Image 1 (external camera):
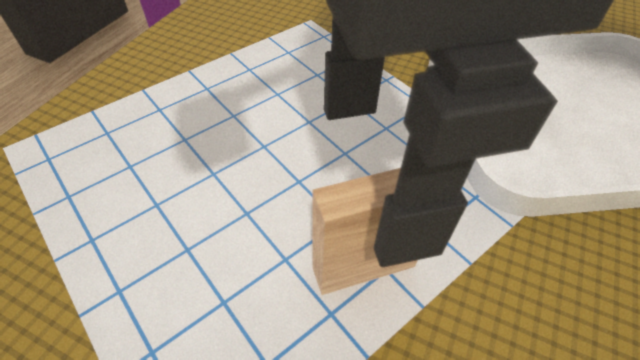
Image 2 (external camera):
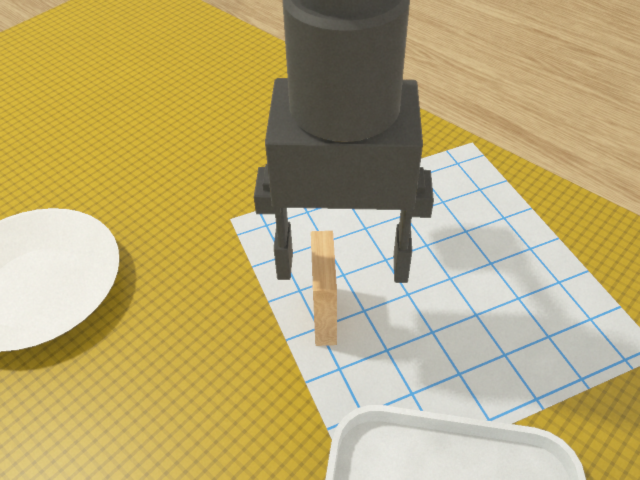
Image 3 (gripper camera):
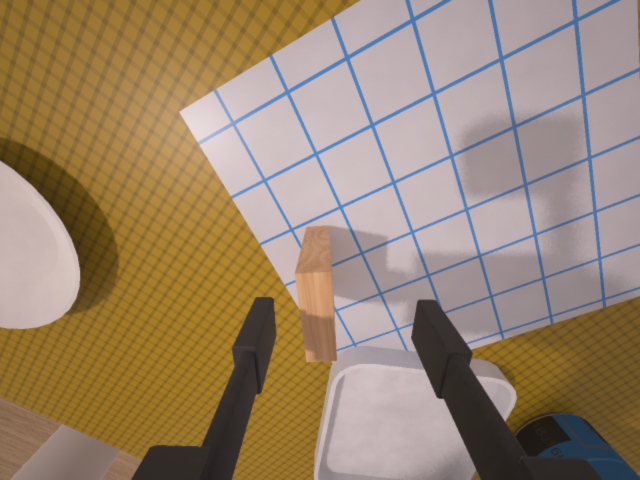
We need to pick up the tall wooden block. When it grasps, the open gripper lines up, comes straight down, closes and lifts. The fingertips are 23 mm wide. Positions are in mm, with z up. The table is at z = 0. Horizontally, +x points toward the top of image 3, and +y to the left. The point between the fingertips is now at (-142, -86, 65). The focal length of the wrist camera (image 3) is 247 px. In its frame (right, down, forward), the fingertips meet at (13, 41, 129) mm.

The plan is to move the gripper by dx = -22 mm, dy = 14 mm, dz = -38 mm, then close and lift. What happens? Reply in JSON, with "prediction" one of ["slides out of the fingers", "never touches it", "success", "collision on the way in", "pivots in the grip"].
{"prediction": "success"}

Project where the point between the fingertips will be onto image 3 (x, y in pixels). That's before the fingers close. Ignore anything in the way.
(319, 308)
